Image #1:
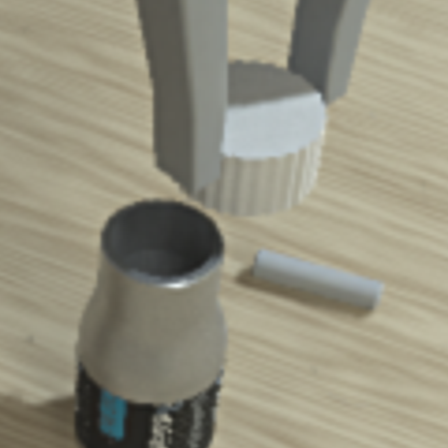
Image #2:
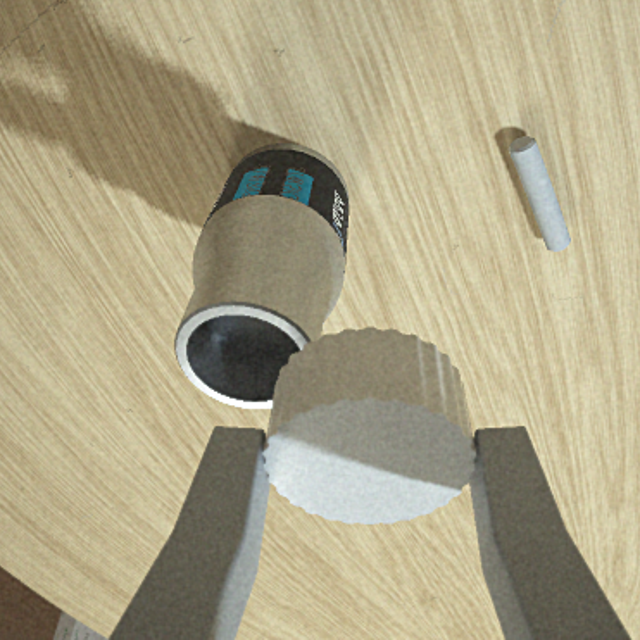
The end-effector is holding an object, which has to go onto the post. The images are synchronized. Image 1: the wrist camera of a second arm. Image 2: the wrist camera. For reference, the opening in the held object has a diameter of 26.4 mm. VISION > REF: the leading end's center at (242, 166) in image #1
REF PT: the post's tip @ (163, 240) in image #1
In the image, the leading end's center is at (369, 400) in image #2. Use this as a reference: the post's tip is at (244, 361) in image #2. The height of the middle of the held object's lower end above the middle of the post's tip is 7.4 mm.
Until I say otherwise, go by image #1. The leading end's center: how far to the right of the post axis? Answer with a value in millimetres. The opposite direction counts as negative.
14.0
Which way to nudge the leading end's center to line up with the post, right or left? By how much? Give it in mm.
Left, 14.0 mm
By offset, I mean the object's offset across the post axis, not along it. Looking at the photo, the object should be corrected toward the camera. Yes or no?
Yes
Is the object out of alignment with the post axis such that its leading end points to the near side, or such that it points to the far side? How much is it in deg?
Near side, 1°
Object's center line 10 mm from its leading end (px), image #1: (247, 126)
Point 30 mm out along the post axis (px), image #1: (175, 119)
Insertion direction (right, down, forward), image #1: [-0.07, 0.55, 0.83]
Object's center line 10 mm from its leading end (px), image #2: (369, 448)
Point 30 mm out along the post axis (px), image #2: (209, 510)
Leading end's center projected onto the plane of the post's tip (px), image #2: (369, 368)
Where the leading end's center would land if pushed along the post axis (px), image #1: (238, 194)
